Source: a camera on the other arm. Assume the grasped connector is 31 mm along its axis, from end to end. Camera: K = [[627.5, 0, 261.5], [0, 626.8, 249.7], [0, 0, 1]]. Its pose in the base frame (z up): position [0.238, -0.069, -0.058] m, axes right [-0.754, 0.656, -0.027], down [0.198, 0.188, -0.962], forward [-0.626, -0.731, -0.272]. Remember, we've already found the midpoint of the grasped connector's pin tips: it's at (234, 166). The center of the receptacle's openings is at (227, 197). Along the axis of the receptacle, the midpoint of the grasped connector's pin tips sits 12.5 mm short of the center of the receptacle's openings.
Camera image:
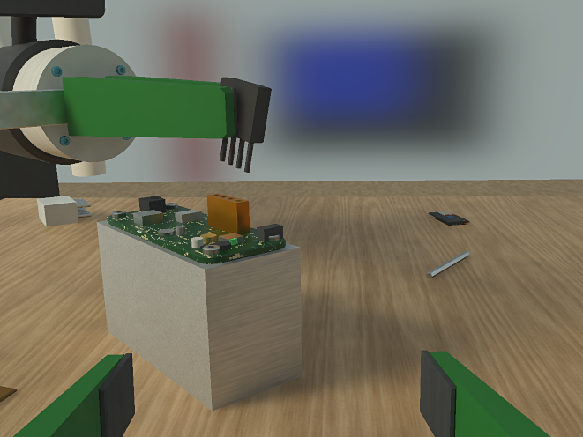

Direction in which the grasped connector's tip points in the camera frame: [-0.15, 0.93, 0.34]

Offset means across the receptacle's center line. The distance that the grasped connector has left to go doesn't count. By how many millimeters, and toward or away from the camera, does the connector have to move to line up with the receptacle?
4 mm away from the camera.

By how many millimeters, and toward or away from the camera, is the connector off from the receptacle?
4 mm toward the camera.

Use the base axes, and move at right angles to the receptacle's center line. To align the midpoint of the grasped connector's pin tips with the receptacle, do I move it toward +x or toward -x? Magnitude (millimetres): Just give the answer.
0 mm
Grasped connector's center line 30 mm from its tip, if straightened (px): (231, 82)

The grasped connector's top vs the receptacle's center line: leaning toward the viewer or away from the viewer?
Toward

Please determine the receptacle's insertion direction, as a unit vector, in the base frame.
[0.00, 0.00, -1.00]

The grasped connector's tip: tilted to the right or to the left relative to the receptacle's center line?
Left

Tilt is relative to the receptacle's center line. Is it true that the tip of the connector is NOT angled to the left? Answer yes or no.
no
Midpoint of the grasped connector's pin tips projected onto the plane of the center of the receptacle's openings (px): (235, 199)

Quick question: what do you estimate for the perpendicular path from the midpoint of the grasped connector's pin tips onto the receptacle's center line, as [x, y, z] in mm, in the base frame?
[-0.1, -5.2, 0.0]

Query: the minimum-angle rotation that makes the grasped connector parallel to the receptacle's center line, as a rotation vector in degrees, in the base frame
[10, 5, 0]
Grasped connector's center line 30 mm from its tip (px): (245, 83)
